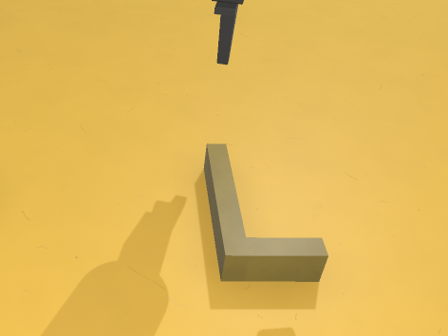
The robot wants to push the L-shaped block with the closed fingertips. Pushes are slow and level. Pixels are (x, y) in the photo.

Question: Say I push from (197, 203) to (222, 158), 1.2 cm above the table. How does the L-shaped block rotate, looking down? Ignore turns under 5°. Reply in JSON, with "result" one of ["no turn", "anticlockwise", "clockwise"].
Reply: {"result": "clockwise"}
